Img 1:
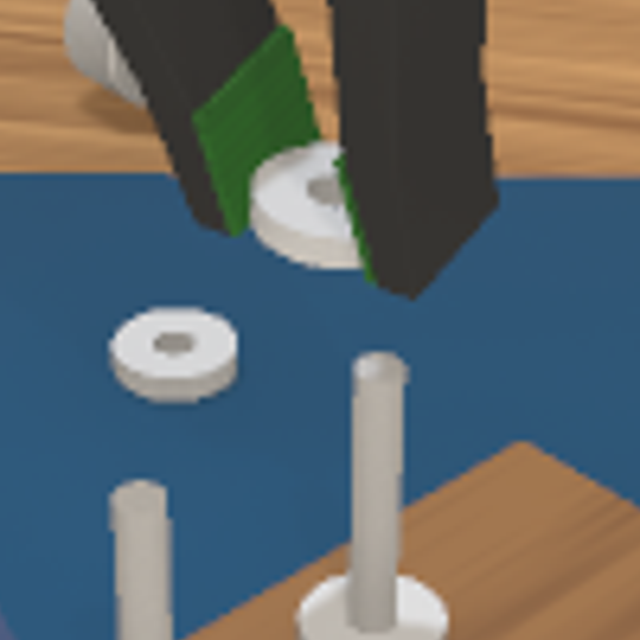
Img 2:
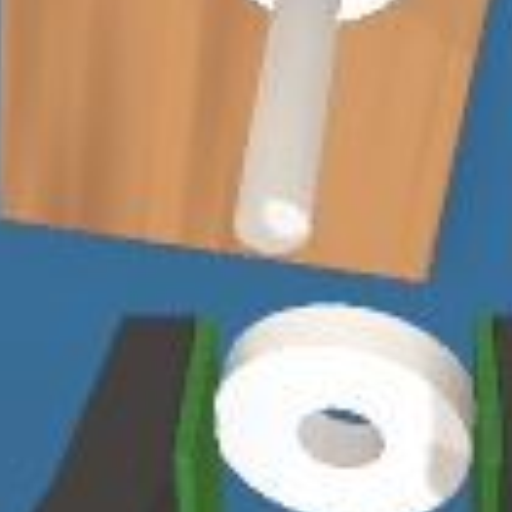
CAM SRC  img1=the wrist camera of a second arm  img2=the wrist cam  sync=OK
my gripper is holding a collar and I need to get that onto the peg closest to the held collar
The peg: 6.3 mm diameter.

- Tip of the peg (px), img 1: (379, 367)
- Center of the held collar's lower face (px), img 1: (332, 221)
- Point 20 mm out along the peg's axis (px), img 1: (383, 227)
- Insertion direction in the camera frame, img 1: [-0.01, 0.80, 0.60]
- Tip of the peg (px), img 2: (271, 226)
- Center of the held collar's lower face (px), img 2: (350, 394)
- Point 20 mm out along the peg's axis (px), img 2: (241, 408)
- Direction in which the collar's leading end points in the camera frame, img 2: [0.16, -0.64, 0.75]
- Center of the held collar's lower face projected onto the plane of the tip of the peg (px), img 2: (368, 235)
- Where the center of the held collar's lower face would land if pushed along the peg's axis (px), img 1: (330, 342)
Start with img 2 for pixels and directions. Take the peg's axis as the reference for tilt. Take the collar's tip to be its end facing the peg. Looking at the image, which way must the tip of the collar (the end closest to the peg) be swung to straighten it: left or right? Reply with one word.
left
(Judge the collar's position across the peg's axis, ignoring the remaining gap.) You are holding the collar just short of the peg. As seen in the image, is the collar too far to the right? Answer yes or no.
Yes
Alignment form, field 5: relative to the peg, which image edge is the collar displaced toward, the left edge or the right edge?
Right edge
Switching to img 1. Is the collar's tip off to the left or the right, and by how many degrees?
The left, 3.5°
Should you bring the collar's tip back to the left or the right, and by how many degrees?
The right, 3.5°
